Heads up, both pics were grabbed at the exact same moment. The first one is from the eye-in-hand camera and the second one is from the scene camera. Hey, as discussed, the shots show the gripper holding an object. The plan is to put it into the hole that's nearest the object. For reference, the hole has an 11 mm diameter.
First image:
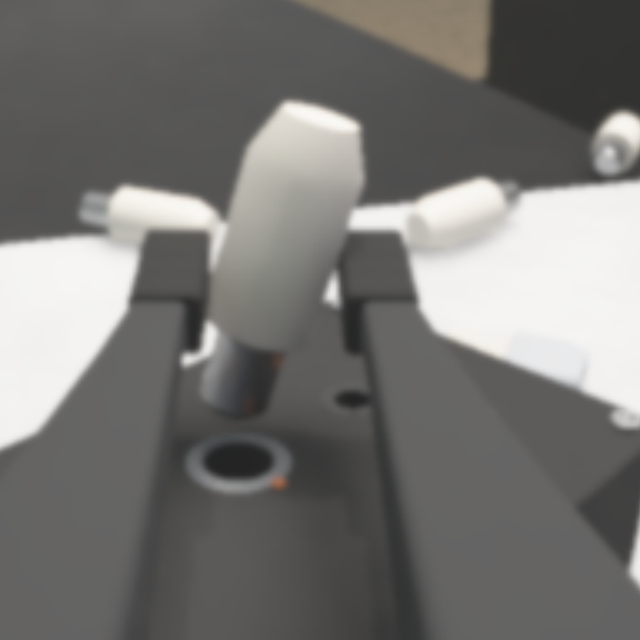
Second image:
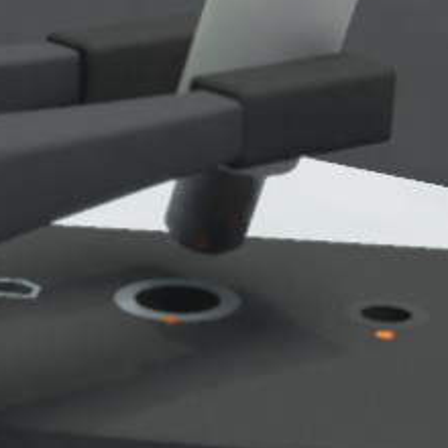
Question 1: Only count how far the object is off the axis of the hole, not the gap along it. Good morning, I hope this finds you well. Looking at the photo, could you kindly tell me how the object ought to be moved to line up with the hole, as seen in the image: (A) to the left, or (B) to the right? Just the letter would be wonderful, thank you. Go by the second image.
A
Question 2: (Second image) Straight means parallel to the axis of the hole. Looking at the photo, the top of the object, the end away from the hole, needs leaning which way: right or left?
left
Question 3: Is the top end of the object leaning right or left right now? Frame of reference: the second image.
Right
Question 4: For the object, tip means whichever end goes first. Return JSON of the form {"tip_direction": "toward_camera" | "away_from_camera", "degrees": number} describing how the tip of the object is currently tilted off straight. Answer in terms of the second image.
{"tip_direction": "away_from_camera", "degrees": 10}
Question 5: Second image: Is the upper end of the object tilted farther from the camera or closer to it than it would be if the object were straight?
closer
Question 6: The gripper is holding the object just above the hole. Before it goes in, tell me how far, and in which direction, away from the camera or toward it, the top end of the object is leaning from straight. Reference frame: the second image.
10 degrees, toward the camera
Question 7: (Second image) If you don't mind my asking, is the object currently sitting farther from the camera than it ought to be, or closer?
farther
